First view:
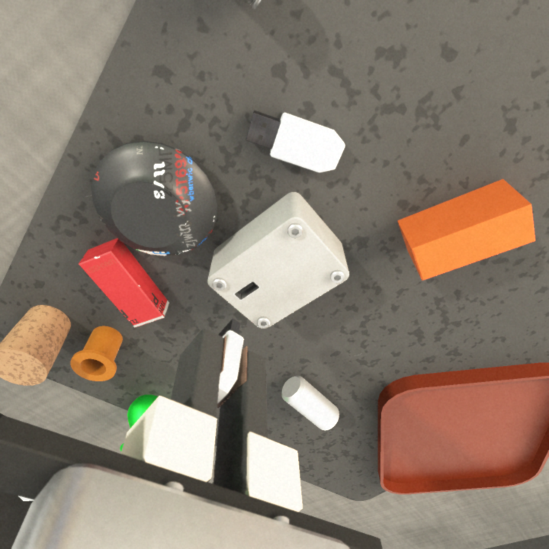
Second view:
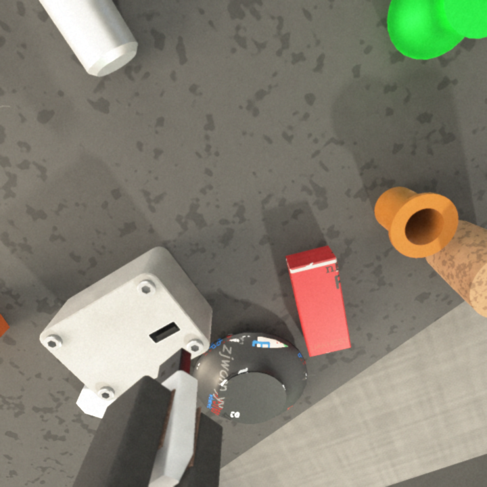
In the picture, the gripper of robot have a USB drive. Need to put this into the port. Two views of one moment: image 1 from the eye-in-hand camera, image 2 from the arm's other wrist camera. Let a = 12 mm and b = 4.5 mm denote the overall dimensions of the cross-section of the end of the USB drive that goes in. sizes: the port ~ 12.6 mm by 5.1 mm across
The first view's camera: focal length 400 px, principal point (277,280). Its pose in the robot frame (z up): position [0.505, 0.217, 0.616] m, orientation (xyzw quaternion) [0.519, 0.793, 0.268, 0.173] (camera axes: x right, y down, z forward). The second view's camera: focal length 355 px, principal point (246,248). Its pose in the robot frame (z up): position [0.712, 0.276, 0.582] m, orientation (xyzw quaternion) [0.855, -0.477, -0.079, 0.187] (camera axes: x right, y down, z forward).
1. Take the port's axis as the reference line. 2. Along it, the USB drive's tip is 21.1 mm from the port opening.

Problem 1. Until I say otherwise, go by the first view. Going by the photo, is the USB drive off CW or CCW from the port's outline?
It's off 13° CCW.

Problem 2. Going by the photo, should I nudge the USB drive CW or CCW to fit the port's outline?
Nudge it 13° CW.

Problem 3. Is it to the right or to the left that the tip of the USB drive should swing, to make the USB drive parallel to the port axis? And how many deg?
Left, 3°

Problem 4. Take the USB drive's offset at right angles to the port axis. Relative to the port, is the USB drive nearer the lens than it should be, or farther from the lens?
Farther

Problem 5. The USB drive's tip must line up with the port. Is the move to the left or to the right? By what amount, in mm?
Right, 6.1 mm

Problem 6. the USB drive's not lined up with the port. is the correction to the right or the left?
to the right

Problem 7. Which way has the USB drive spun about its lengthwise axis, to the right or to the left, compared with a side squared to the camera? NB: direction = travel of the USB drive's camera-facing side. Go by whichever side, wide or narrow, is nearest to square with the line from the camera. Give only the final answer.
Right

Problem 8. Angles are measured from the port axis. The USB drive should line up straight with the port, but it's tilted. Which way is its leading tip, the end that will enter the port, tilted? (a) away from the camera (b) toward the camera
a

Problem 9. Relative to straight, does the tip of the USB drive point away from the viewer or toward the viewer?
away
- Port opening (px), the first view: (246,290)
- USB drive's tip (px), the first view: (229,328)
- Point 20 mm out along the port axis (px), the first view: (244,318)
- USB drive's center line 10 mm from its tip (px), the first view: (226,343)
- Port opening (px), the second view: (164,332)
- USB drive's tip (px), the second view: (175,359)
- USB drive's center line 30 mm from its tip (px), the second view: (163,443)
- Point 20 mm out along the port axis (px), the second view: (154,367)
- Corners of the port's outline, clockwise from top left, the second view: (148,335), (173,320), (181,329), (155,343)
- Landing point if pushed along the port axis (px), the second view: (182,323)
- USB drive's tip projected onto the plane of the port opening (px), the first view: (233,298)

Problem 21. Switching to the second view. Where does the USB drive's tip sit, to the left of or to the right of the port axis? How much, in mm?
Right, 6.2 mm

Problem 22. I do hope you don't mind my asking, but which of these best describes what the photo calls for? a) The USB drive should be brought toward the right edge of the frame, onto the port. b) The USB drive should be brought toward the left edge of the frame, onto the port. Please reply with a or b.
b

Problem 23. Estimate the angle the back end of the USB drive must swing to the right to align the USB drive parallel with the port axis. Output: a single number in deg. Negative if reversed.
-3

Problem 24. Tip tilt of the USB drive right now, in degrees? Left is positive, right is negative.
+3°
